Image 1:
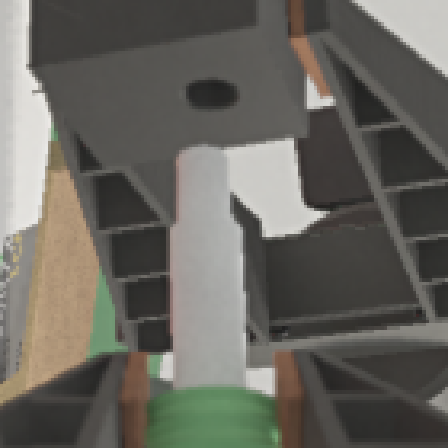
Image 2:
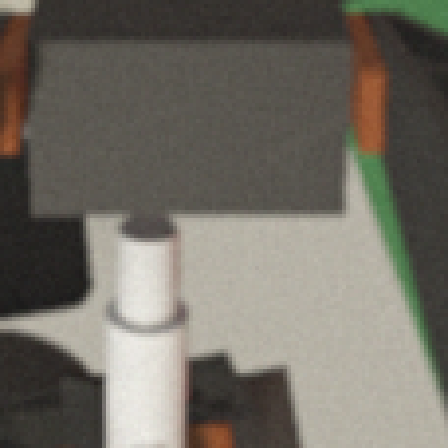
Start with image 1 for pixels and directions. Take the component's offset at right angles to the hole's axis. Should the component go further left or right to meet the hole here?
right

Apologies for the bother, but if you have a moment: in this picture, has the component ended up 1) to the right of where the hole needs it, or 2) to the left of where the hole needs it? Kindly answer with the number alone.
2
